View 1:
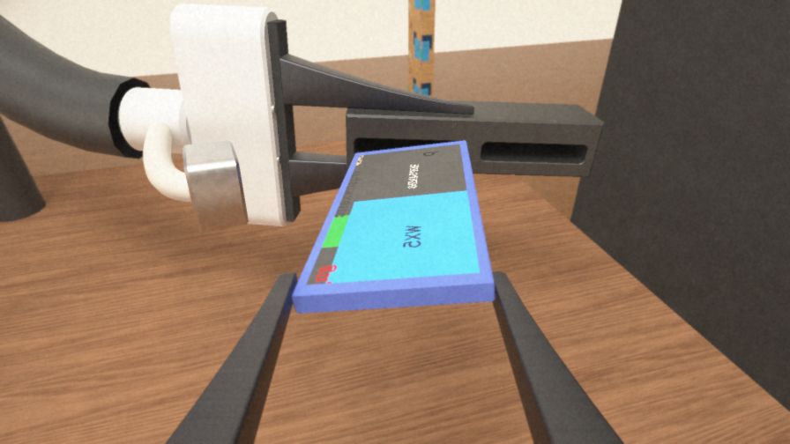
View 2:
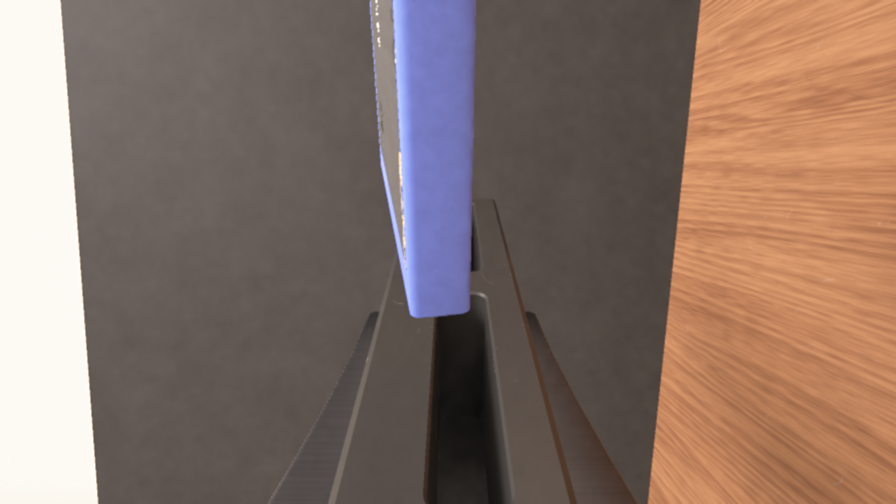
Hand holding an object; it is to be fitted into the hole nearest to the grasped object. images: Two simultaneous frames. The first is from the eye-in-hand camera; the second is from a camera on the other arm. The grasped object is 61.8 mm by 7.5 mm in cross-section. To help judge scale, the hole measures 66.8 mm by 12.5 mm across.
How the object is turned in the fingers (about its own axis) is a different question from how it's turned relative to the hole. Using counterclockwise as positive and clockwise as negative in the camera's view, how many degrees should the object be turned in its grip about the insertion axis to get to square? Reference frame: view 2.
-8°

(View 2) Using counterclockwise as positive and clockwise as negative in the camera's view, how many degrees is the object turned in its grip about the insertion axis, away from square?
+8°

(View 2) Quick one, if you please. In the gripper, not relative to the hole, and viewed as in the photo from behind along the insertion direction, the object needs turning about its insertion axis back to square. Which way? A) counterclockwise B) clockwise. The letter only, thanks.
B

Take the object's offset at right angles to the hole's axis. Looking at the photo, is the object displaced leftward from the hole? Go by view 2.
Yes

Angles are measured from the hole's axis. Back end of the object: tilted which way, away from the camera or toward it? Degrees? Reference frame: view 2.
Toward the camera, 5°

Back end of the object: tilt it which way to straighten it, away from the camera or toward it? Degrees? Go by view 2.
Away from the camera, 5°

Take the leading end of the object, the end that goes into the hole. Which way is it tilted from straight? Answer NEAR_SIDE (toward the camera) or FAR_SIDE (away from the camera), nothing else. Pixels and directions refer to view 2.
FAR_SIDE

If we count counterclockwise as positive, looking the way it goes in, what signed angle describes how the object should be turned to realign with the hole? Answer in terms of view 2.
-11°
